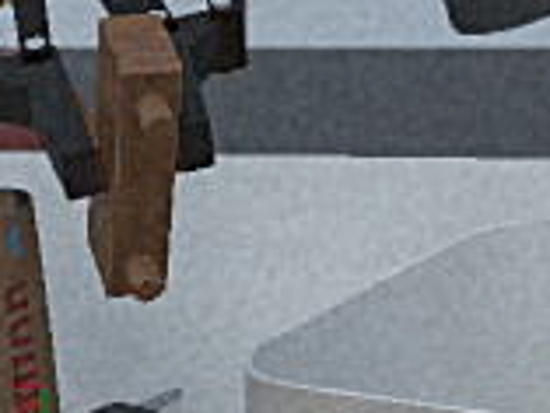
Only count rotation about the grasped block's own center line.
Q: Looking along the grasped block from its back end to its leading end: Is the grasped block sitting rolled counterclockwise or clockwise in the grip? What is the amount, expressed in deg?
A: 10° counterclockwise

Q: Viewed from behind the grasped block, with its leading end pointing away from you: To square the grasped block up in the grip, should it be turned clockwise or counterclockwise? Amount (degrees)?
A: 10° clockwise

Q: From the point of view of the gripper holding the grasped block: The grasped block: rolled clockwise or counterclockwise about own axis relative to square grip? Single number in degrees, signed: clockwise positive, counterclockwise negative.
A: -10
